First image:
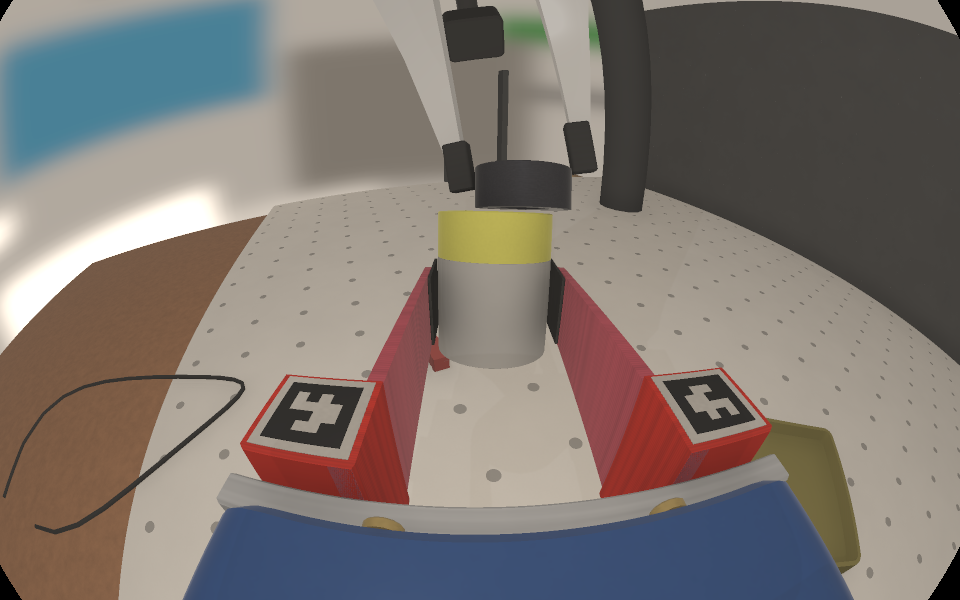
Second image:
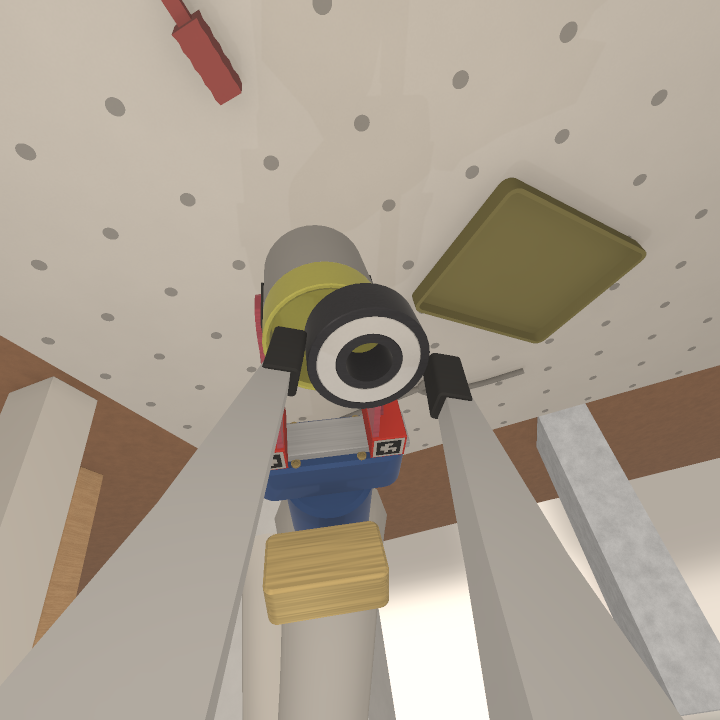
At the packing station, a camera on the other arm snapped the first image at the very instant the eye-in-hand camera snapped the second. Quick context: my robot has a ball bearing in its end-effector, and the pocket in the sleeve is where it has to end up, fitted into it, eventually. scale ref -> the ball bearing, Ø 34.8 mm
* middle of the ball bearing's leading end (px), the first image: (523, 208)
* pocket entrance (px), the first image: (495, 211)
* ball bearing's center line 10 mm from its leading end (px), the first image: (523, 180)
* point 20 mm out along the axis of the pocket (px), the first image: (496, 155)
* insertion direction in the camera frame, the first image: [-0.02, 0.97, 0.23]
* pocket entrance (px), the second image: (328, 342)
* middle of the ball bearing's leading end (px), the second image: (360, 334)
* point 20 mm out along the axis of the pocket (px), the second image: (336, 383)
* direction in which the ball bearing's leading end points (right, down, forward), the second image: [-0.15, -0.57, 0.81]
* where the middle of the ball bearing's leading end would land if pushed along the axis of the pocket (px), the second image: (360, 331)
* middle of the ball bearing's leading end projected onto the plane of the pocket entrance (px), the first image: (523, 212)
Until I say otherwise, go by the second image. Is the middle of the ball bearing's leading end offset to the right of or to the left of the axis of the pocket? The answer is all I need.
right
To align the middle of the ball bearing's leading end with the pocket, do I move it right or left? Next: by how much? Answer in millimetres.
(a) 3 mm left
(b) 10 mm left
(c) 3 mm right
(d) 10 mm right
b
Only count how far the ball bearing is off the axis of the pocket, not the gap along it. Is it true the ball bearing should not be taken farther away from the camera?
No
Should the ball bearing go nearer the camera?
No
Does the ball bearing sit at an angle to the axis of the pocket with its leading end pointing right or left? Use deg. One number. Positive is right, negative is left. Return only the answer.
0
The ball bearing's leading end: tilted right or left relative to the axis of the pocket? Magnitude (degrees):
0°
